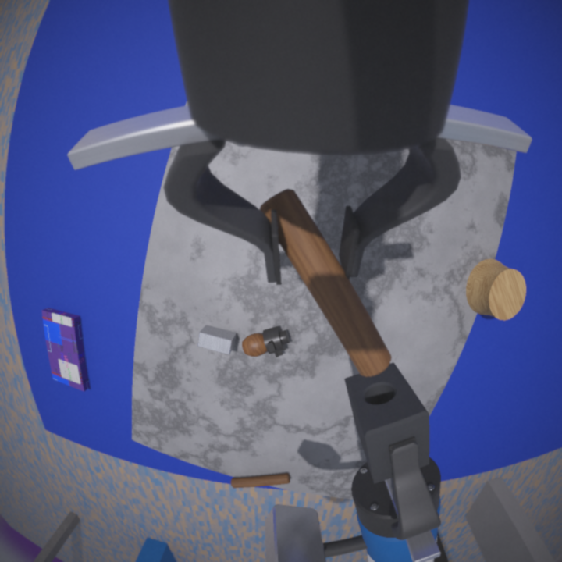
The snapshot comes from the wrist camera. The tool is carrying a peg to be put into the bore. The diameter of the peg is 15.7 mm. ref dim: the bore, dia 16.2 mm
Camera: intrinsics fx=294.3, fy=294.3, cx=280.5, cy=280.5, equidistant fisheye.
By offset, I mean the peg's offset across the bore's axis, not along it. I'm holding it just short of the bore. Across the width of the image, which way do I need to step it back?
To the left.
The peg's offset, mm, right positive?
0.9 mm
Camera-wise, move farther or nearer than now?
Farther
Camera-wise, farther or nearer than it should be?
Nearer
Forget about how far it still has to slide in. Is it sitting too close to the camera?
Yes
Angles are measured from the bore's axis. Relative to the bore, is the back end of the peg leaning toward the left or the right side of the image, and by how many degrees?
Toward the left side, 16 degrees
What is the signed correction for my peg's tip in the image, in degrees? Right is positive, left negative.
-16°
